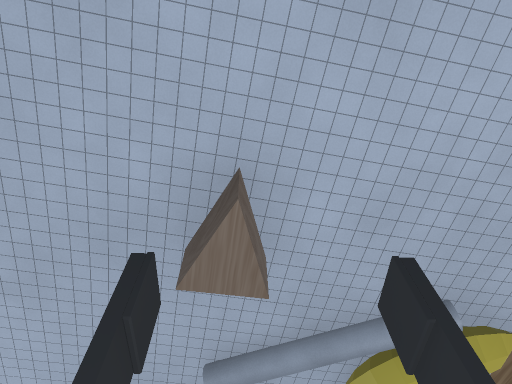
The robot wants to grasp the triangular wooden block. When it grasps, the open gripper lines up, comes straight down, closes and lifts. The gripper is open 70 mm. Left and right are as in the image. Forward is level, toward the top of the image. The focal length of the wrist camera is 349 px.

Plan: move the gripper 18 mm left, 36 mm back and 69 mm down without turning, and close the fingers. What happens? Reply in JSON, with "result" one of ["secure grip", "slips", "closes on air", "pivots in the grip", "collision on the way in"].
{"result": "secure grip"}
